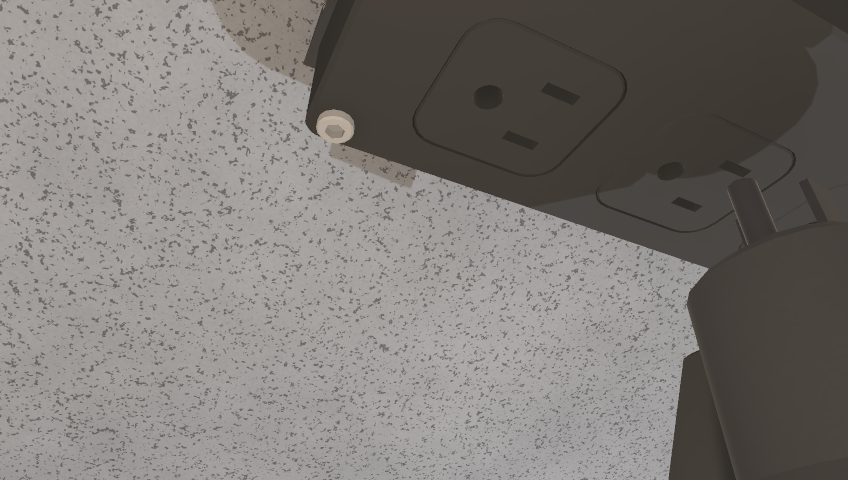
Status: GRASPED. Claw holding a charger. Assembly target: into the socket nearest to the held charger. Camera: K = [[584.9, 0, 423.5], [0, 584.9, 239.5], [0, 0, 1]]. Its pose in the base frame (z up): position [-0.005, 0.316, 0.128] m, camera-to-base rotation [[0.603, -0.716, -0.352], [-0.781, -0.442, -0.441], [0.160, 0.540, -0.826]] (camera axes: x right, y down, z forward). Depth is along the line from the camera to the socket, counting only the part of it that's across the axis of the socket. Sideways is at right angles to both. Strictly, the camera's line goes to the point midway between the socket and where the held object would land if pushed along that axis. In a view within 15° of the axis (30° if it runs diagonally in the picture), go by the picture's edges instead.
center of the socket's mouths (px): (691, 180)
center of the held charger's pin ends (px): (761, 195)
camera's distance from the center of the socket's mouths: 13.4 cm
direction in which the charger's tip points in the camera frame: [0.01, -0.82, 0.58]
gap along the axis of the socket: 12.3 mm
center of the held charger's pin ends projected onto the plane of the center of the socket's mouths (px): (741, 146)

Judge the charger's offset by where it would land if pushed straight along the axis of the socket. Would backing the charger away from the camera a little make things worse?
No

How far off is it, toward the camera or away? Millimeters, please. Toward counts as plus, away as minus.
+4.9 mm

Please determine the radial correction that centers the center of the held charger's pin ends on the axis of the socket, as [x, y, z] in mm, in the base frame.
[-10.4, -1.5, -4.5]

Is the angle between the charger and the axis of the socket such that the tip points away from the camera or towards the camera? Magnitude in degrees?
0 deg

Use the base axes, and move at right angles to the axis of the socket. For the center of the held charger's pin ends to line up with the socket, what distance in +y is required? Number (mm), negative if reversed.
-1.5

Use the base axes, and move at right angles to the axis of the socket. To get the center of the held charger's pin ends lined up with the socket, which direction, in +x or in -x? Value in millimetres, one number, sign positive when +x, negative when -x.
-10.4

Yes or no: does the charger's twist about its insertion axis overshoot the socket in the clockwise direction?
Yes

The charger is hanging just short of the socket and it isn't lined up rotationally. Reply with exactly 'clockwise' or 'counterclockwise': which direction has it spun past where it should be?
clockwise
